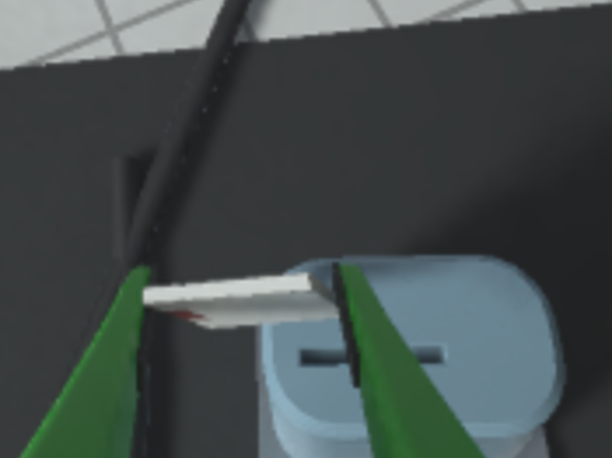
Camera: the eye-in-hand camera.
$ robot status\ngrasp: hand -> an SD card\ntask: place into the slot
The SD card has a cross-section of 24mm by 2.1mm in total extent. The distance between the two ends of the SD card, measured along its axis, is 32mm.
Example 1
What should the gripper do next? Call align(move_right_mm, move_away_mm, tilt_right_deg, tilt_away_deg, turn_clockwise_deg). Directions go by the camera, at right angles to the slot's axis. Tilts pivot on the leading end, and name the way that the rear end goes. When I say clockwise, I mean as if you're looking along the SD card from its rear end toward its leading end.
align(15.6, -1.9, 11, 11, 1)
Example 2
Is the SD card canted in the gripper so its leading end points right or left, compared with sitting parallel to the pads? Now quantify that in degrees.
15° right
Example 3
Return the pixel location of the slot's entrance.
(372, 355)
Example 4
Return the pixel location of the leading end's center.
(279, 315)
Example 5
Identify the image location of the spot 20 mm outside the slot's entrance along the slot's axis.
(377, 319)
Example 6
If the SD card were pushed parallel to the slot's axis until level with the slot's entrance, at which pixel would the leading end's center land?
(282, 337)
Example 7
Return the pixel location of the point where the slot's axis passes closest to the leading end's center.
(375, 333)
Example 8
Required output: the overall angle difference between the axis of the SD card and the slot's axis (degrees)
16
